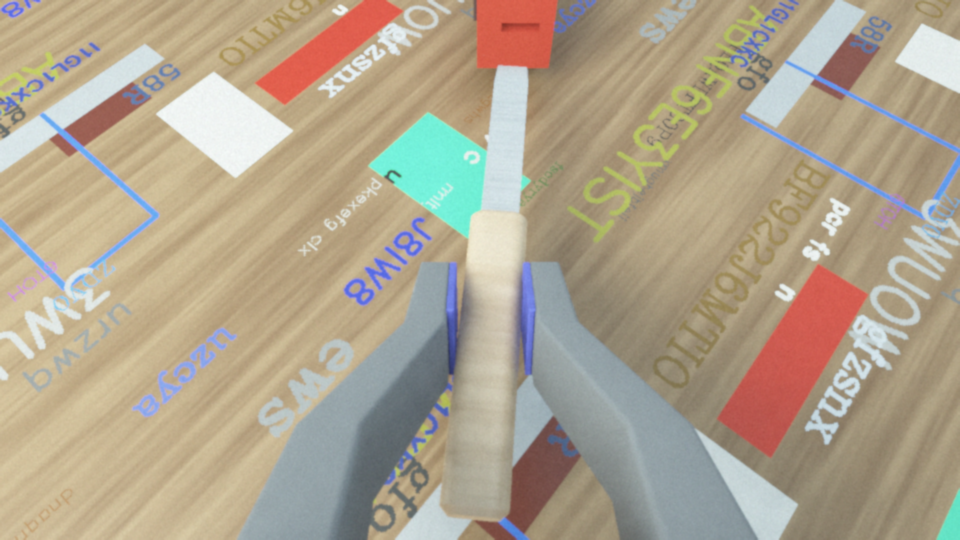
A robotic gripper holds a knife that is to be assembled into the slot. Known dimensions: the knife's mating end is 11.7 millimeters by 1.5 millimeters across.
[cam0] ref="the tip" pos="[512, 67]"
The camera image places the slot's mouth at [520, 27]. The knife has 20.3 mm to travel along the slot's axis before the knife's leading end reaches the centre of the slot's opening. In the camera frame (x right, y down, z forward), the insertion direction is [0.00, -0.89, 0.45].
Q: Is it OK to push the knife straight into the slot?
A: No. Swing the knife's back end 5° to the right, pivoting on its tip. Move the knife 3 mm to the right. Then slide it straight in.
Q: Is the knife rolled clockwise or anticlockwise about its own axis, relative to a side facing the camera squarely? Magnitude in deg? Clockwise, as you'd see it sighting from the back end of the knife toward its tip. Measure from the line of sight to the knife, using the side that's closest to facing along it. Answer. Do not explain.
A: 1° anticlockwise
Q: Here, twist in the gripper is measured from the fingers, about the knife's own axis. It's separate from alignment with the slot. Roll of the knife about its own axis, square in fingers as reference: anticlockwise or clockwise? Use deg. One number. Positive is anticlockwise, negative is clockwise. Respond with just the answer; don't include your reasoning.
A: 0
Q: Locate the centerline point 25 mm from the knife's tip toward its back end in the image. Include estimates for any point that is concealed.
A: [507, 121]
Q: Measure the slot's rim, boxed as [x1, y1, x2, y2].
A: [501, 23, 540, 31]
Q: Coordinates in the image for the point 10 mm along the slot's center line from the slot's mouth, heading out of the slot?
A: [521, 47]
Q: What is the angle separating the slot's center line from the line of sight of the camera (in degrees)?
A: 42
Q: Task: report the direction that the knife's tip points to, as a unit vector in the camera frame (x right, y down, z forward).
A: [0.09, -0.89, 0.46]
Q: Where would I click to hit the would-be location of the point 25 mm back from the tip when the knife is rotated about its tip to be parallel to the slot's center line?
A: [514, 122]
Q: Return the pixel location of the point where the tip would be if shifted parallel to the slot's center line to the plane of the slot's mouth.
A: [511, 26]
